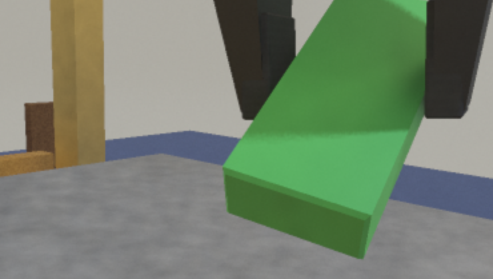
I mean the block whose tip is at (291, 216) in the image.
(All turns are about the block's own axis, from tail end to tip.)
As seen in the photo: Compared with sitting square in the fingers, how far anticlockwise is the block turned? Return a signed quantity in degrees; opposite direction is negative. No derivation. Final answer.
-13
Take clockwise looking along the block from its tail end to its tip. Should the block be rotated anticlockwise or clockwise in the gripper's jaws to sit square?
Clockwise
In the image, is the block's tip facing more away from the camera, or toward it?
Toward
